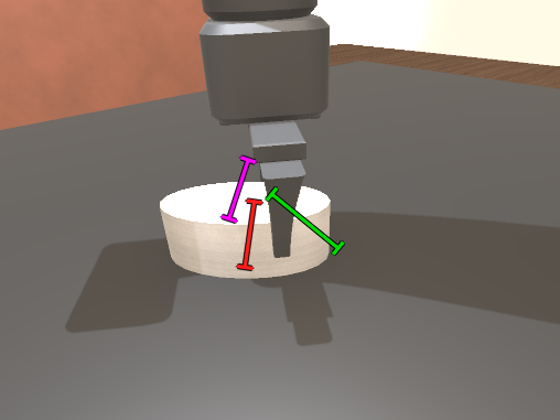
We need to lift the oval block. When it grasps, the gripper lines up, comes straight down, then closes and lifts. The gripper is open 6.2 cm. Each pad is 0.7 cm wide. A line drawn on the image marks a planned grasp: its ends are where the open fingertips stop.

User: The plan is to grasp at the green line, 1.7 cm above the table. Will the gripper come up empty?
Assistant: Yes.
